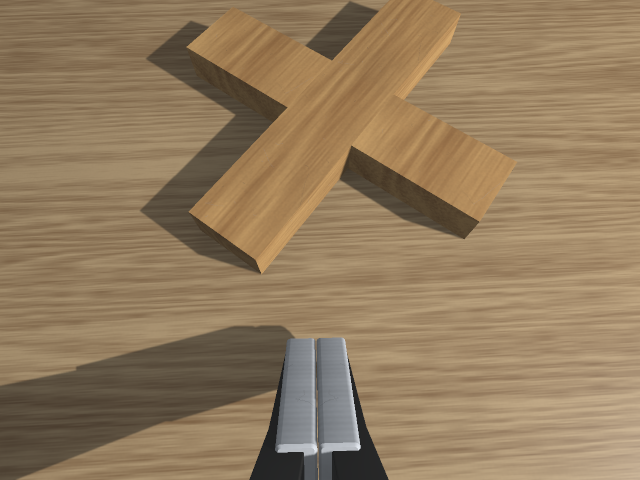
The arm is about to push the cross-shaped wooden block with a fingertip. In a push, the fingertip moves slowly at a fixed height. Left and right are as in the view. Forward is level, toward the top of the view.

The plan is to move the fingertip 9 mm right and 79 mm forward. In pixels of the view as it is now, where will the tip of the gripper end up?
(344, 119)

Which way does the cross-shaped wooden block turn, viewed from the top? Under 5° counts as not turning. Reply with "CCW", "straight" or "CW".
straight

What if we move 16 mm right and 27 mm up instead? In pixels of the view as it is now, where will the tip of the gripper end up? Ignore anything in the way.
(392, 344)

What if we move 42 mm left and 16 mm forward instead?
(166, 298)

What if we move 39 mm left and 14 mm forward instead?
(177, 306)
